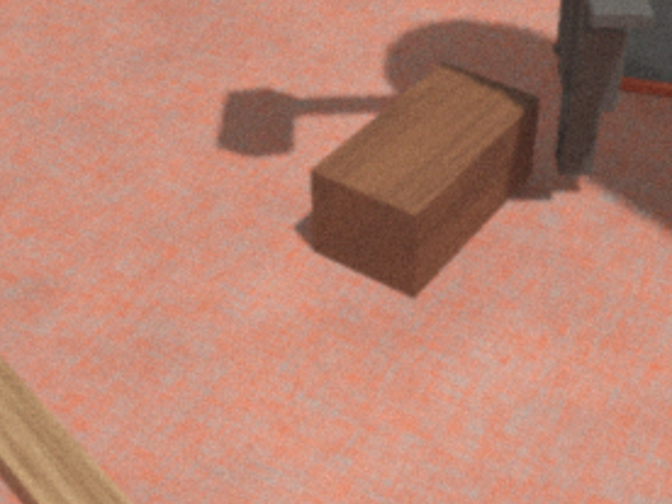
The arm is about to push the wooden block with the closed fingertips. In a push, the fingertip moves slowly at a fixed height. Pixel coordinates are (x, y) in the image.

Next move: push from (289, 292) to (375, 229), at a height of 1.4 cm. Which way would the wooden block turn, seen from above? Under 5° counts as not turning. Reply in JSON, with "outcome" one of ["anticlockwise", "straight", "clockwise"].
{"outcome": "straight"}
